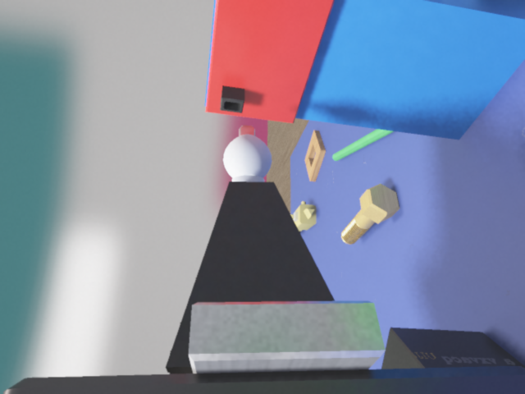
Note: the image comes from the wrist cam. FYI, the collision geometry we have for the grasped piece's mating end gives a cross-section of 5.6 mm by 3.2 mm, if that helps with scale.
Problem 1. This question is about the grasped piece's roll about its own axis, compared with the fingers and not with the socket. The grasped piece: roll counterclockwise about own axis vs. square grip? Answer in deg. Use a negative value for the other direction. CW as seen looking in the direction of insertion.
0
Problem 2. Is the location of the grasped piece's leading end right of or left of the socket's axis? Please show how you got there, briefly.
Tip at (246, 127), socket at (232, 106)
Gap along the axis ≈ 10.8 mm
Pushed straight in, it lands at (247, 107)
Its miss has a component of 14.9 px right
Scale that way ≈ 2.67 px/mm
Offset = 14.9 / 2.67 = 5.6 mm
=> right
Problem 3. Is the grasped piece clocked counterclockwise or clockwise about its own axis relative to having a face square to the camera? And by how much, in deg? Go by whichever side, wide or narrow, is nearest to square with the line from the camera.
3 degrees clockwise
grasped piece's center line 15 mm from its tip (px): (247, 157)
